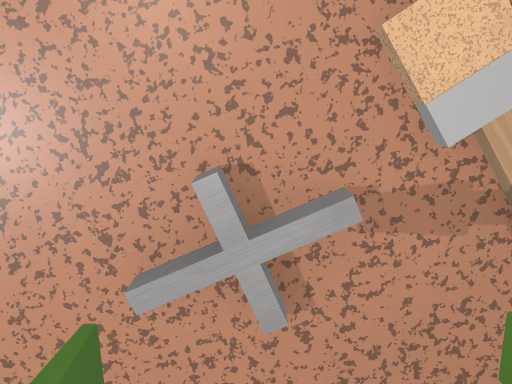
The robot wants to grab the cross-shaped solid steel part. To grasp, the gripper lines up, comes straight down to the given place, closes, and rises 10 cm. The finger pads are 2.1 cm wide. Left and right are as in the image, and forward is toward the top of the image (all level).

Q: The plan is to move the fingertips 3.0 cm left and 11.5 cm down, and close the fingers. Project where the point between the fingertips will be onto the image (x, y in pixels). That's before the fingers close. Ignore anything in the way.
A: (219, 223)

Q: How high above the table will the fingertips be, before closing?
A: 0.8 cm

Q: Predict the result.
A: A finger hits the cross-shaped solid steel part on the way in.

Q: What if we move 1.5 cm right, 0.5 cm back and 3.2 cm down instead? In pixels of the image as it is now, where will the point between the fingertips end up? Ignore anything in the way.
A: (332, 308)

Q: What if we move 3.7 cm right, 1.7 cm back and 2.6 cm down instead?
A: (399, 346)
